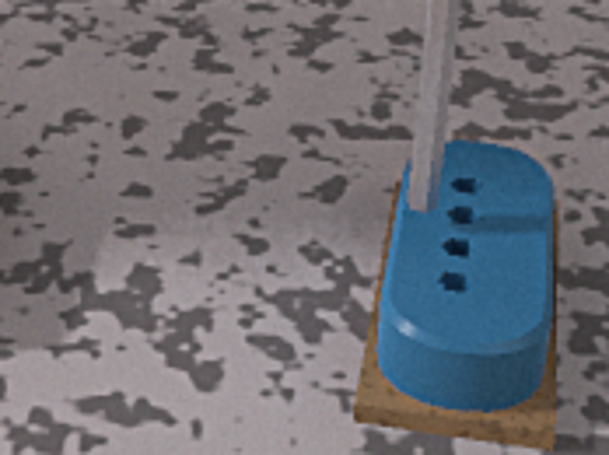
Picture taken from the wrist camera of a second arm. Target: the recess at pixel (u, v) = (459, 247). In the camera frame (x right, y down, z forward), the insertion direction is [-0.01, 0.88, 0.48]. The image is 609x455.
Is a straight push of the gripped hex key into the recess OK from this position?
Not yet. Roll the gripped hex key 13° anticlockwise, as seen from its top. Shift the gripped hex key 6.0 mm to the right and 4.4 mm nearer to the camera. Then push it straight in.
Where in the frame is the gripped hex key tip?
[422, 205]
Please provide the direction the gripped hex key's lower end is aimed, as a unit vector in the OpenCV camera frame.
[-0.03, 0.88, 0.47]
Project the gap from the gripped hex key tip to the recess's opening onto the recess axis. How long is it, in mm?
3.5 mm
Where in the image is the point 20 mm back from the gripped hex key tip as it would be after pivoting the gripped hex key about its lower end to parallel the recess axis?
[433, 87]
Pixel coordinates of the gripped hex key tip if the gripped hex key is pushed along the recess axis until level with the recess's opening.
[420, 225]
